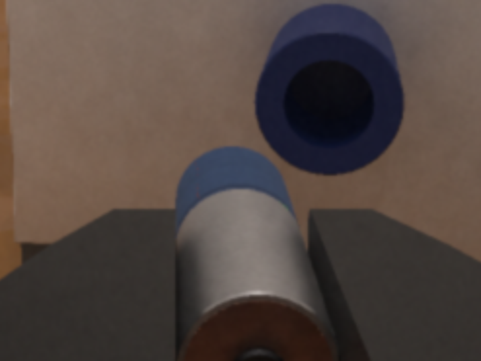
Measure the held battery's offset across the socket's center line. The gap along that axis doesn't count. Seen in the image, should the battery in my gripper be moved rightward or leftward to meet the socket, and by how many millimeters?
Rightward, 11.2 mm

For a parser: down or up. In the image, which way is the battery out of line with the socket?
up

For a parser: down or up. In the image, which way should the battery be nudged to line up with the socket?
down

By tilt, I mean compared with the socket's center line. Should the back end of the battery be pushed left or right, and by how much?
Left, 8°

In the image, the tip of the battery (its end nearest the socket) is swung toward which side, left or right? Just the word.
left

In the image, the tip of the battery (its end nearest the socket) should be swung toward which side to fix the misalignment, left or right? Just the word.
right
